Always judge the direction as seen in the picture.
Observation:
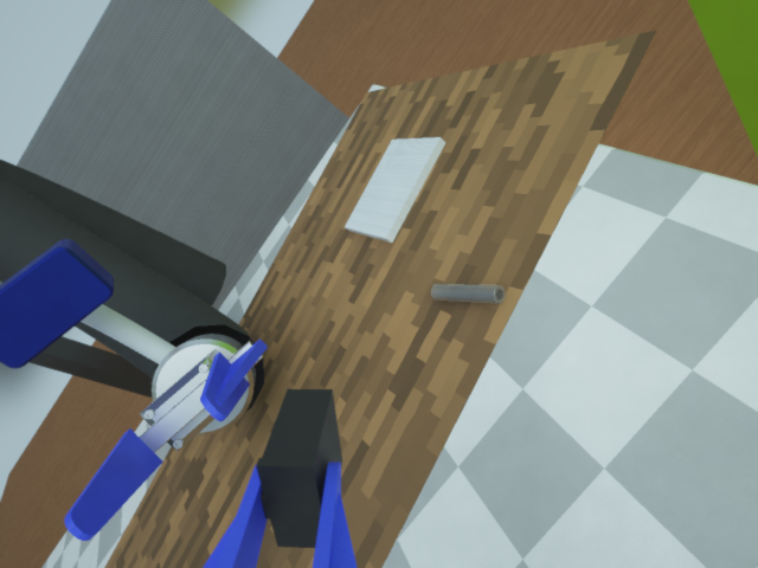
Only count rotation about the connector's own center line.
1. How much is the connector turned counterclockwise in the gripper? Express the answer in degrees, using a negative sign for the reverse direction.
+4
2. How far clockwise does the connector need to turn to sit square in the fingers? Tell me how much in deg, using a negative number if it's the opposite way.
+4
